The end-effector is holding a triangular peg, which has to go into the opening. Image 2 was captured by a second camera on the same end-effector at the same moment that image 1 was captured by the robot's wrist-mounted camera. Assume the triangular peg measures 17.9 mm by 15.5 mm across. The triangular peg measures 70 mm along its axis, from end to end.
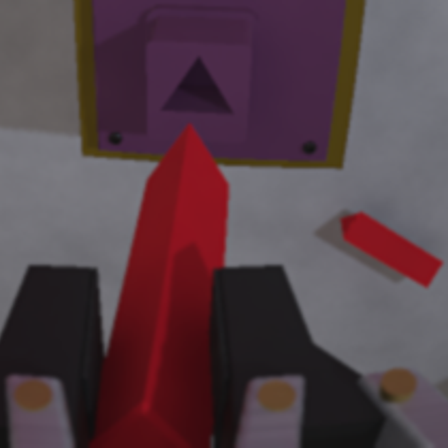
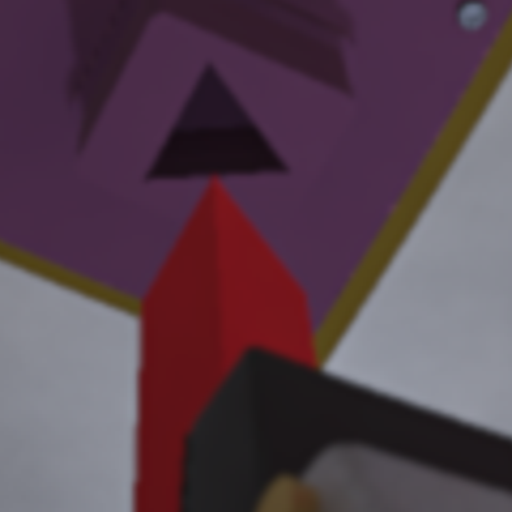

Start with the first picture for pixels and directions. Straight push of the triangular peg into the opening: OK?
Yes. It's lined up and straight, so push it straight in.
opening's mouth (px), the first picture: (197, 94)
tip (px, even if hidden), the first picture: (188, 160)
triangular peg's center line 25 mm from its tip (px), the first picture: (177, 237)
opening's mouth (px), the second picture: (214, 138)
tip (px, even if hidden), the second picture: (219, 254)
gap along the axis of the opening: 28.4 mm
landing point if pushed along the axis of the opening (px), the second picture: (214, 138)
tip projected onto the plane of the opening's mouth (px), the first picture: (197, 94)
